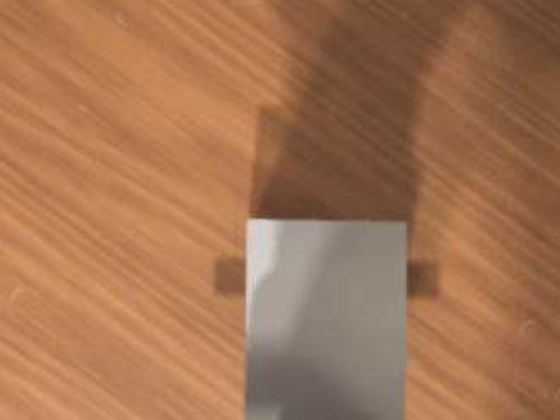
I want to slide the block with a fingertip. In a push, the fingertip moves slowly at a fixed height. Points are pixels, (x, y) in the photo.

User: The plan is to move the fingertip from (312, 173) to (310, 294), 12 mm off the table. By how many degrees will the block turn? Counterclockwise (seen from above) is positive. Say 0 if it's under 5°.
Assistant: 0
